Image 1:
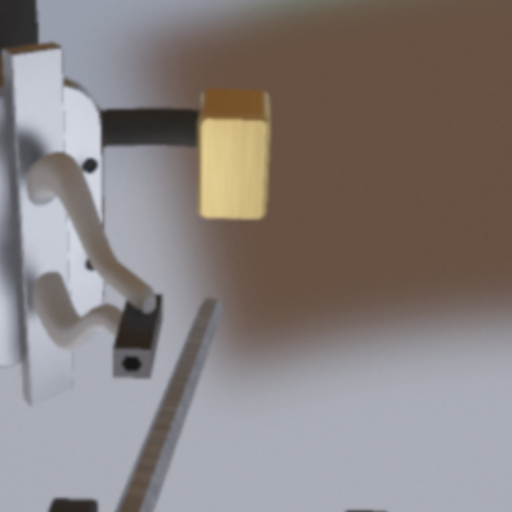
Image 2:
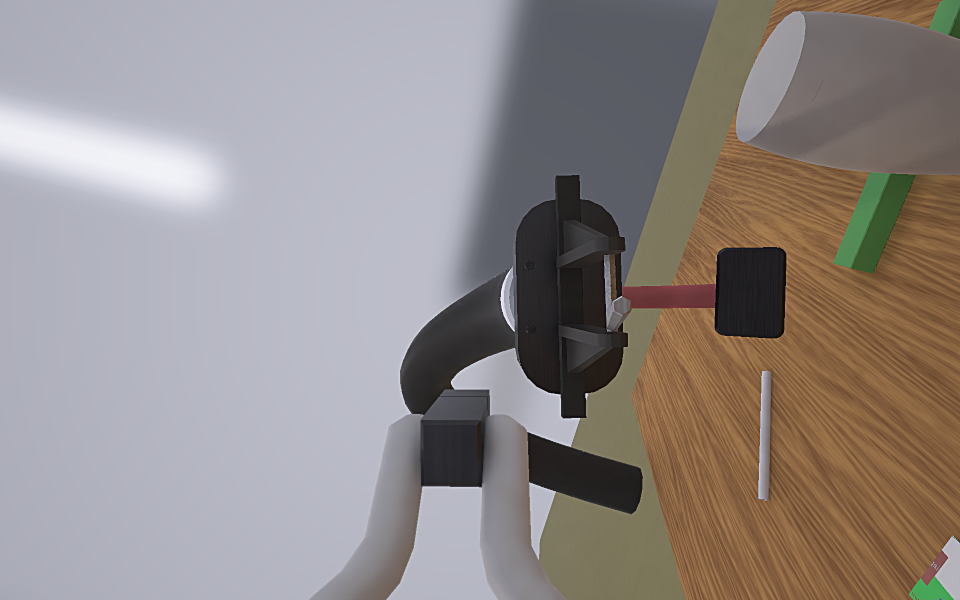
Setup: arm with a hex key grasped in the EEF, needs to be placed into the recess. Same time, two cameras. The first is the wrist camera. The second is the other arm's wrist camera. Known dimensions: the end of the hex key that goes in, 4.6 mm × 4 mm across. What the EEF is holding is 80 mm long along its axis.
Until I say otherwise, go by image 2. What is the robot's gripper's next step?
Tilt the hex key's tail end 9° left and 6° toward the top of the picture, pivoting on its leading end. Move the hex key 32.7 mm left and 19.4 mm toward the bottom of the picture. Then slide it straight in.
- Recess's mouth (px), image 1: (131, 363)
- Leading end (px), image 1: (211, 307)
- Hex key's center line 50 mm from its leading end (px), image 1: (152, 464)
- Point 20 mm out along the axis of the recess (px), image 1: (117, 423)
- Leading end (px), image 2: (621, 306)
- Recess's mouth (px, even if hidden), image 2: (467, 414)
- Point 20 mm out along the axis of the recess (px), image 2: (476, 393)
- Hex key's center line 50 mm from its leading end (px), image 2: (614, 320)
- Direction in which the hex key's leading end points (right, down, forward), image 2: [-0.24, -0.12, -0.96]
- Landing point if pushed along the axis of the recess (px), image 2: (653, 306)
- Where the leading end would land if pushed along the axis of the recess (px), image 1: (218, 242)

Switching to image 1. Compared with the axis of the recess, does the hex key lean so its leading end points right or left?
Right
